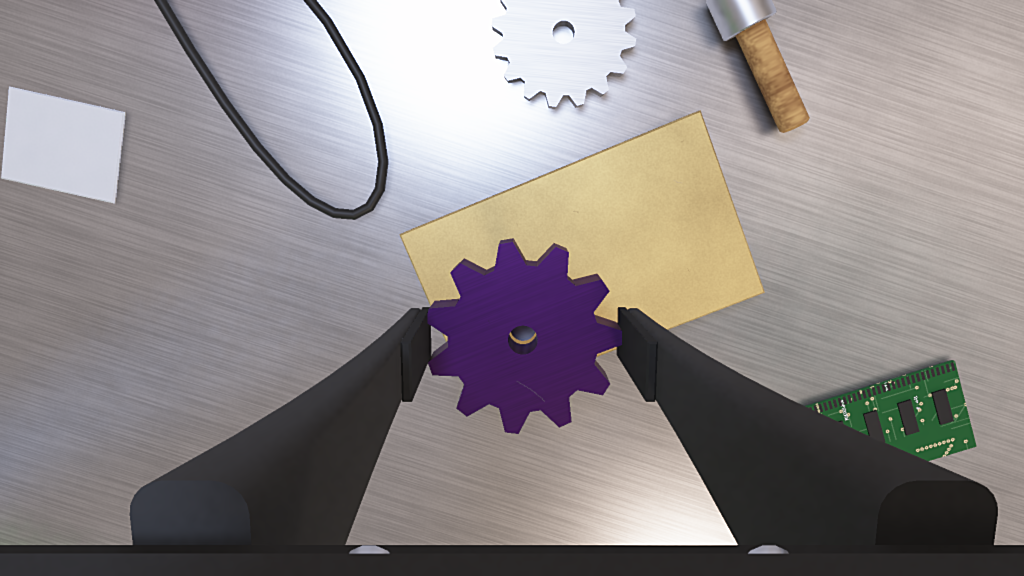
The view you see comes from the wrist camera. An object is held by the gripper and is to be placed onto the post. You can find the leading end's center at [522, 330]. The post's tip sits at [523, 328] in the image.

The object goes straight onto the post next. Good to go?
Yes. It's lined up and straight, so slide it straight on.
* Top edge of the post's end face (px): [523, 315]
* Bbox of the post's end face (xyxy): [509, 315, 536, 340]
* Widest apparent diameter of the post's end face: 26 px
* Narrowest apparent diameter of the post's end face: 25 px
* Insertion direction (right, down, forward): [0.03, -0.16, 0.99]

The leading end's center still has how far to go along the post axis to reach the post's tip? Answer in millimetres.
Can't tell exactly from nearly end-on: probably 0 to 5 mm. A side view would settle it.
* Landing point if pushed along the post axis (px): [522, 328]
